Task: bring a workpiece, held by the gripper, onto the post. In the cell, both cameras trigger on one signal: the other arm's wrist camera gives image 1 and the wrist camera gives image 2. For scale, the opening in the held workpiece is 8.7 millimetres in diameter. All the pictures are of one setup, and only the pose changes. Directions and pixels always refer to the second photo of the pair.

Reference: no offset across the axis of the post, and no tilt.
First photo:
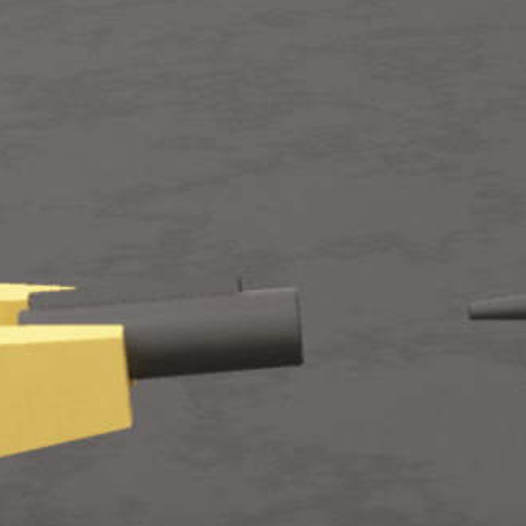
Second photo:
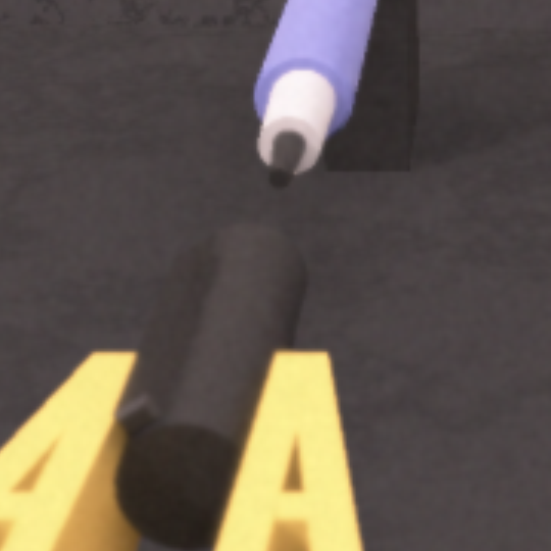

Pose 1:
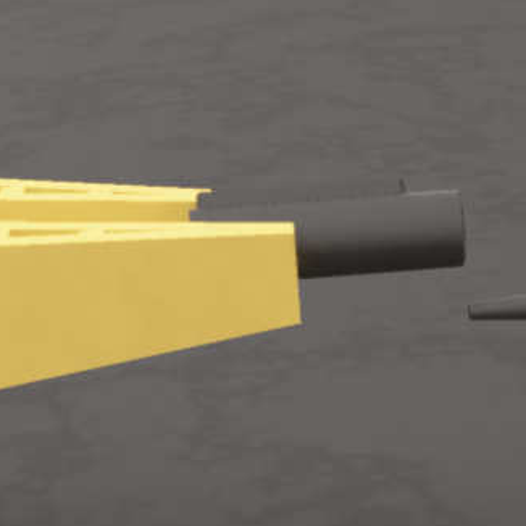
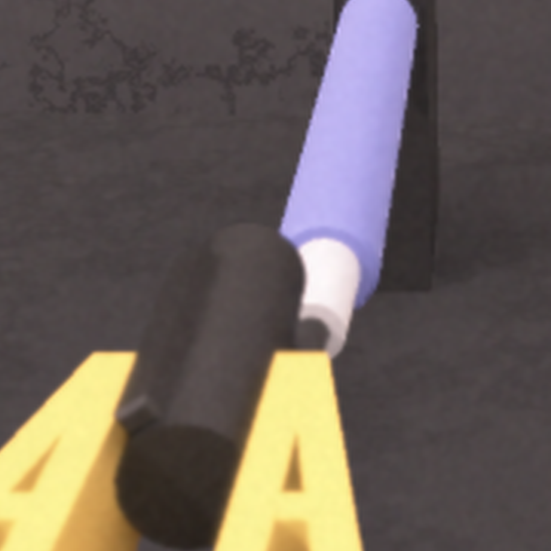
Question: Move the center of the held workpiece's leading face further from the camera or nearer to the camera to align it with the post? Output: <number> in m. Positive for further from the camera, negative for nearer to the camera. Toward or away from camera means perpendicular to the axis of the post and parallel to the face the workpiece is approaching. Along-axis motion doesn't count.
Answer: +0.010

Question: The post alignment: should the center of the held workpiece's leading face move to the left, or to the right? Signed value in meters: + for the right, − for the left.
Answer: +0.008
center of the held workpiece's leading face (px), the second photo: [250, 275]

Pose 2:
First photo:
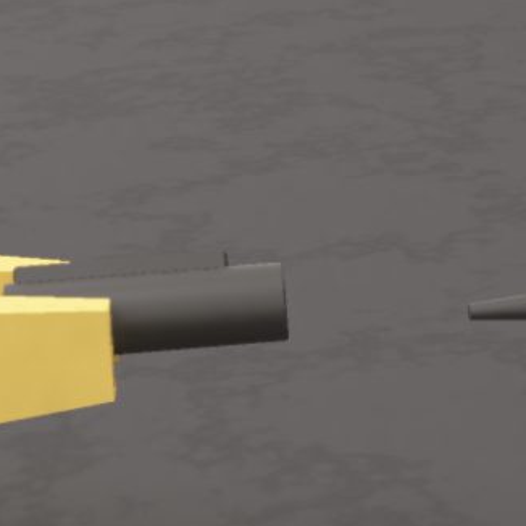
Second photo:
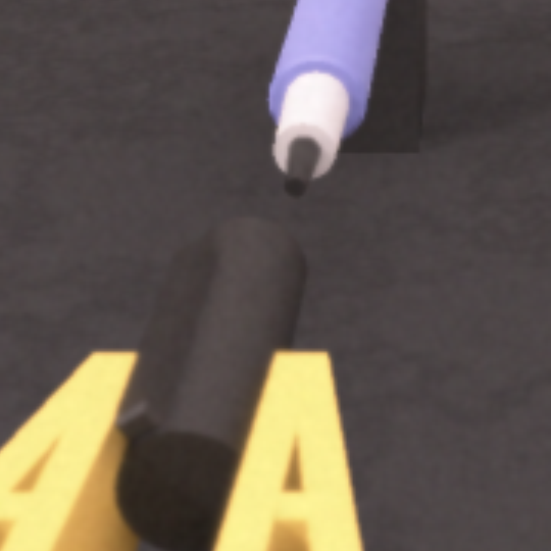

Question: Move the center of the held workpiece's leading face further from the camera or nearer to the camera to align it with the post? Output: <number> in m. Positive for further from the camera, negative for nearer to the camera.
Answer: +0.003

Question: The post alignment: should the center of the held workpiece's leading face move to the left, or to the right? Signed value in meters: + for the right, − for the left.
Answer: +0.002
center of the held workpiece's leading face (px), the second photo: [249, 268]
